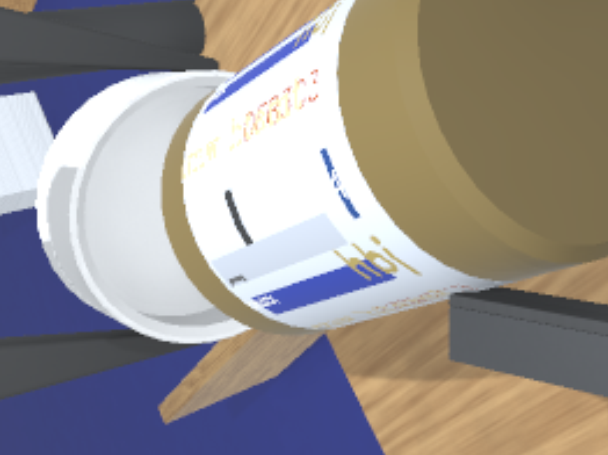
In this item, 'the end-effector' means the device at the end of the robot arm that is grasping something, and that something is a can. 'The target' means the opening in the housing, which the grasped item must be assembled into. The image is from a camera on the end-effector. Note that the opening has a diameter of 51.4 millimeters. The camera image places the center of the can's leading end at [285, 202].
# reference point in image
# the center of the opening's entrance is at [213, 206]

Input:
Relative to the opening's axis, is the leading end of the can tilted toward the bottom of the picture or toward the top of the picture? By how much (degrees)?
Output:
down, 18.2°
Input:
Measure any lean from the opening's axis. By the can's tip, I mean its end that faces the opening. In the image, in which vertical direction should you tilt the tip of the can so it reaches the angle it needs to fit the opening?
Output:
Up
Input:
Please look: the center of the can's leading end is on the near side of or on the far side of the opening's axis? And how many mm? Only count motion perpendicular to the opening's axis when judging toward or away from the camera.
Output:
far side, 0.3 mm
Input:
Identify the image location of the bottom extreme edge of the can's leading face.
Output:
[275, 324]
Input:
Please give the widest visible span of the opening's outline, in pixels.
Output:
247 px
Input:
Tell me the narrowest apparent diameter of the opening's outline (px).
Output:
226 px
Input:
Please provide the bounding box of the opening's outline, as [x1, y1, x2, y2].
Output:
[88, 86, 319, 328]
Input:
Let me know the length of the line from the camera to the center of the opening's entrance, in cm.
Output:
20.7 cm
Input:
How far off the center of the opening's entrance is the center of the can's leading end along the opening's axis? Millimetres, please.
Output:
29.6 mm
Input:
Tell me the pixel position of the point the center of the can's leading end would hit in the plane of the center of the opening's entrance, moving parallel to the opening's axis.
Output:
[218, 190]
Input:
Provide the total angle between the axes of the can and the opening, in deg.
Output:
18.4°
